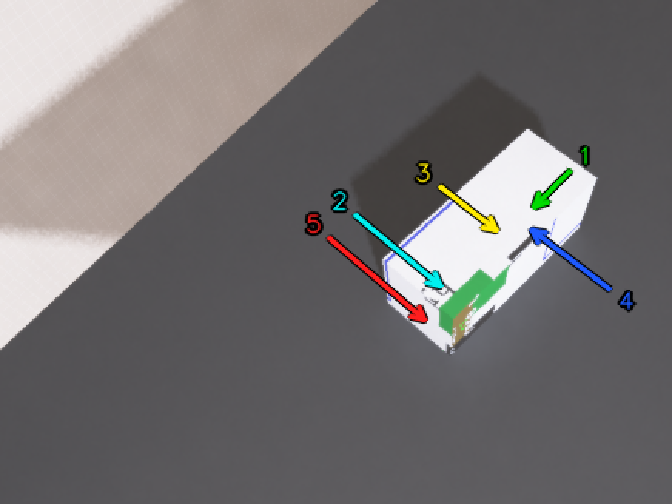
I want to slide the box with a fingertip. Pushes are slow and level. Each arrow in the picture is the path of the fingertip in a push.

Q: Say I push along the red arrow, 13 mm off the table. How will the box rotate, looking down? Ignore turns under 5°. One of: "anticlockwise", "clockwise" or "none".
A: anticlockwise
